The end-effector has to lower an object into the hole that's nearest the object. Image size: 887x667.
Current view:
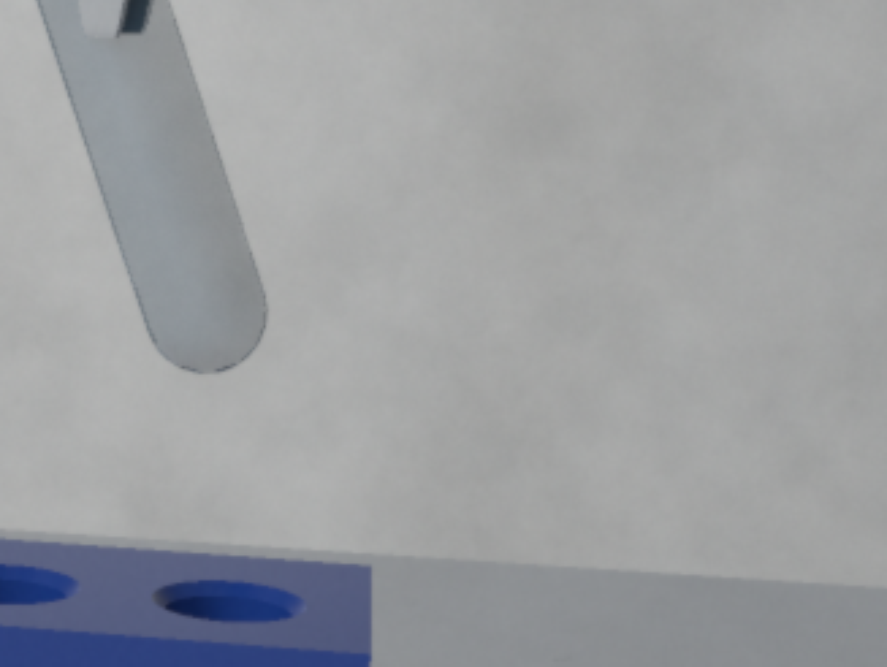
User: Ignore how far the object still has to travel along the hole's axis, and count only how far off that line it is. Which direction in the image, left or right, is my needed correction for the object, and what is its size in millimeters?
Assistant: Right, 2 mm

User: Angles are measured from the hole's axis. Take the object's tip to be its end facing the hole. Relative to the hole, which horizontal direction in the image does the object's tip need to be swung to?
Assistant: Left

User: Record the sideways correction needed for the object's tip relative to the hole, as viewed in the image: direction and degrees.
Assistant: Left, 21°

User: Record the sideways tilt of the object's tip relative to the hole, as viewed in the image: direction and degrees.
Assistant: Right, 21°
